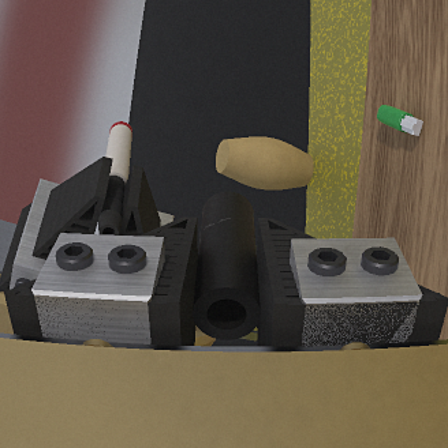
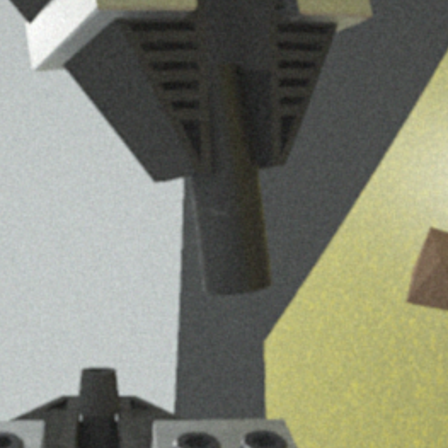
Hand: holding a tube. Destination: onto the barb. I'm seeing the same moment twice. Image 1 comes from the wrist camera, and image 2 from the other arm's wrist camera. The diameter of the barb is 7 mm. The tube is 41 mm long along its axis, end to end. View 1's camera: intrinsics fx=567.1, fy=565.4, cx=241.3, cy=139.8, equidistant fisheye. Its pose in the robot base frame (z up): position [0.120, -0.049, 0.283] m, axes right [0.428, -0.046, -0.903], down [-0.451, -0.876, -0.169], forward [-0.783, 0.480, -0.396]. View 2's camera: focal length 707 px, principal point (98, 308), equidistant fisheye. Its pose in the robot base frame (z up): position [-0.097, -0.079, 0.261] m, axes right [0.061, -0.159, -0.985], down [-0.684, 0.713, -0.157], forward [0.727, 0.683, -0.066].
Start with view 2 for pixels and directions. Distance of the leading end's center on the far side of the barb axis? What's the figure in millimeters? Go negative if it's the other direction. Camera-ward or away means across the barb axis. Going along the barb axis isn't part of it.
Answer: 23.4
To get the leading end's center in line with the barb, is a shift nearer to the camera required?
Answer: Yes
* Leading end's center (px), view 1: (227, 213)
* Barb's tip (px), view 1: (108, 232)
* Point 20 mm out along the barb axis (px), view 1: (104, 276)
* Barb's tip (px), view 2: (98, 370)
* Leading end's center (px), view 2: (238, 290)
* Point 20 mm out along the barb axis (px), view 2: (98, 240)
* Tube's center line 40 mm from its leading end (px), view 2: (209, 75)
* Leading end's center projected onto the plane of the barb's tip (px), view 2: (237, 347)
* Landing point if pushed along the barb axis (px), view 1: (222, 193)
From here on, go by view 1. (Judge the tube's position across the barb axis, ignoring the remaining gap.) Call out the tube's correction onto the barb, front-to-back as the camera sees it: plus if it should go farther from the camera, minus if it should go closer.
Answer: +10.7 mm
